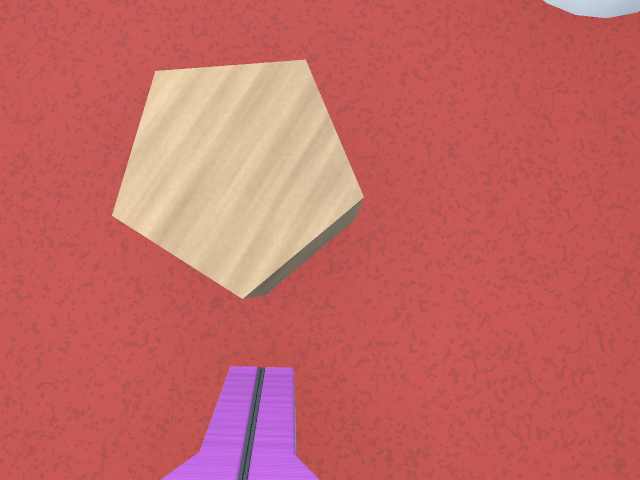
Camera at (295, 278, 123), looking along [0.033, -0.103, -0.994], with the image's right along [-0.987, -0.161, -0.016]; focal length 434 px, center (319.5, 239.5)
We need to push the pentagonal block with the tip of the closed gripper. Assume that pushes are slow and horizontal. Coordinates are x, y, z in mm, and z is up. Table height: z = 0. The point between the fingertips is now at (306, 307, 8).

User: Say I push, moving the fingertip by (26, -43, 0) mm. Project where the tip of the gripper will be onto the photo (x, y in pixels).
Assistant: (198, 211)

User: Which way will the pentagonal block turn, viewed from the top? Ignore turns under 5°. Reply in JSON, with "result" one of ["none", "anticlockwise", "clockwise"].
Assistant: {"result": "clockwise"}
